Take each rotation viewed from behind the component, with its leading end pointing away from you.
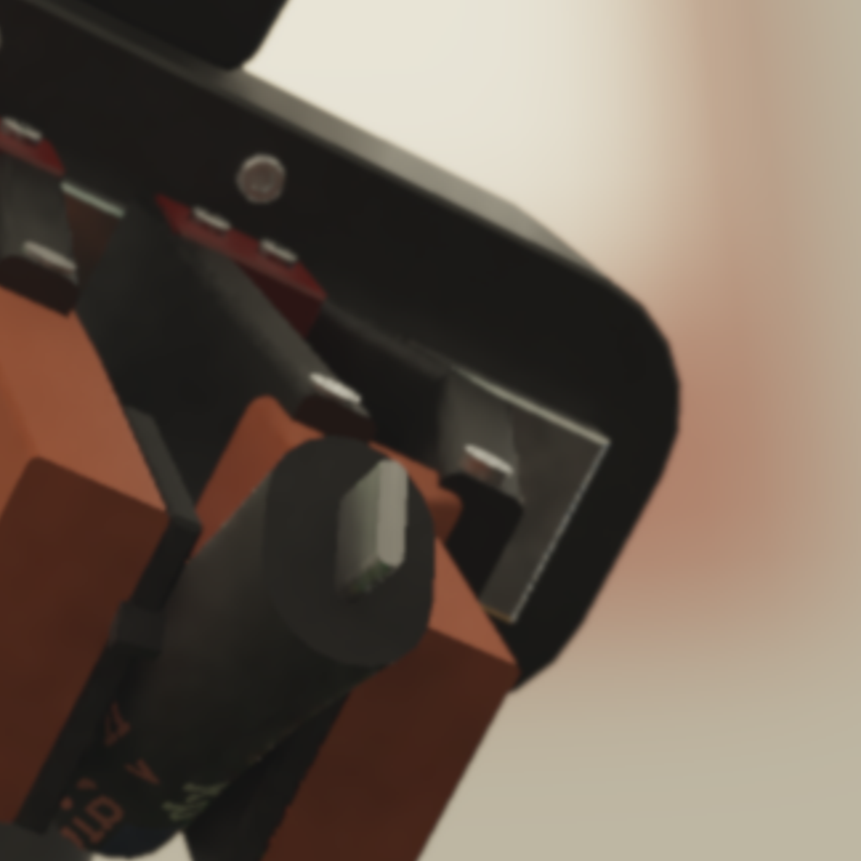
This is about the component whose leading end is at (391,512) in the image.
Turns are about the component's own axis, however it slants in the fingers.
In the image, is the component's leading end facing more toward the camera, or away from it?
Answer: toward

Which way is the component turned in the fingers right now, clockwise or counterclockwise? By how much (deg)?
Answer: clockwise, 8°
